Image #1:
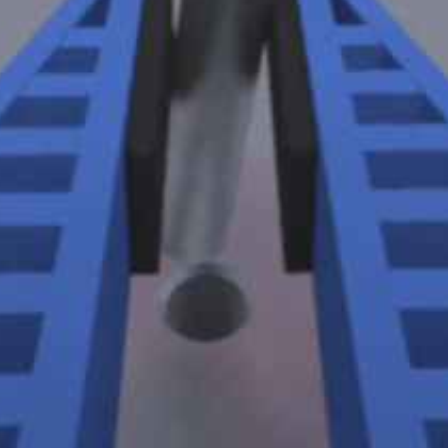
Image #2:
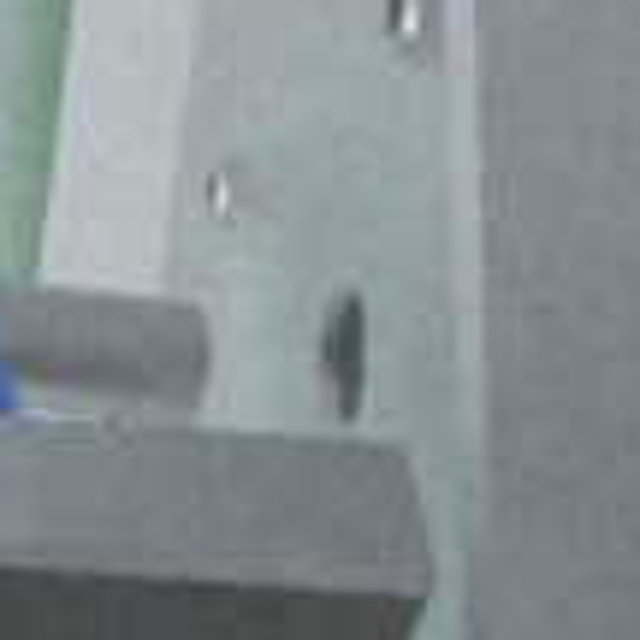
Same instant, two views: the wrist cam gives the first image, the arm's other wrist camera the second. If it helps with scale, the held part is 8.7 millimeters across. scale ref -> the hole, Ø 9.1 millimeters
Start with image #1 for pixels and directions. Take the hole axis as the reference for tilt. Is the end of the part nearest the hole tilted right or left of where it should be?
left
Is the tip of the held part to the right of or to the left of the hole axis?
Left
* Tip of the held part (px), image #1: (188, 228)
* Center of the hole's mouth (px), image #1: (206, 301)
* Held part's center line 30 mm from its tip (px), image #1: (226, 4)
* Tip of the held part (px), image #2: (185, 364)
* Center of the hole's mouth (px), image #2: (341, 357)
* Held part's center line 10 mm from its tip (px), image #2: (47, 348)
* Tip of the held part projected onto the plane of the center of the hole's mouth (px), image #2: (335, 375)
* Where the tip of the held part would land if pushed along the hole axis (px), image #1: (190, 301)
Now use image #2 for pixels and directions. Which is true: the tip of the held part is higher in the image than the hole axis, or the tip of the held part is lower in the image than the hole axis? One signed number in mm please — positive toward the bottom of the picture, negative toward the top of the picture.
1
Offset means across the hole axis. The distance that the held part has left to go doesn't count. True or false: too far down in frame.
True
